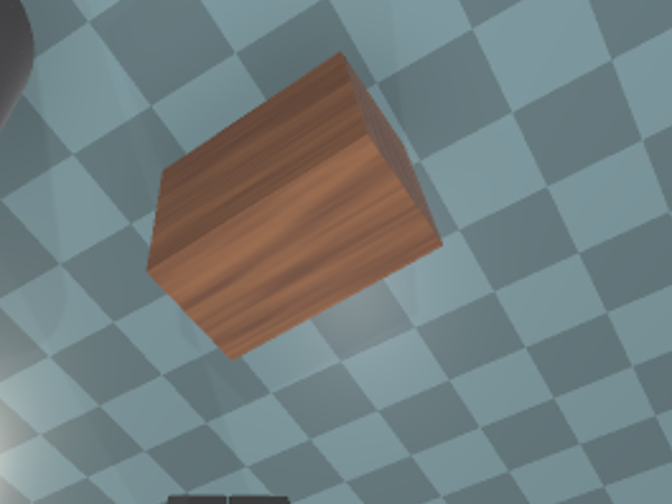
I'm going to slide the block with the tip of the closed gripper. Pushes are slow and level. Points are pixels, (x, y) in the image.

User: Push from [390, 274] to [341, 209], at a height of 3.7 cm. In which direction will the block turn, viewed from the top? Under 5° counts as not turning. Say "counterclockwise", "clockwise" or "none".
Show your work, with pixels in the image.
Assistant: In the image, it goes mostly up.
The center of mass is at [287, 203].
The push's line passes right of the center of mass.
Pushing up, right of the center of mass, turns it counterclockwise.
Answer: counterclockwise
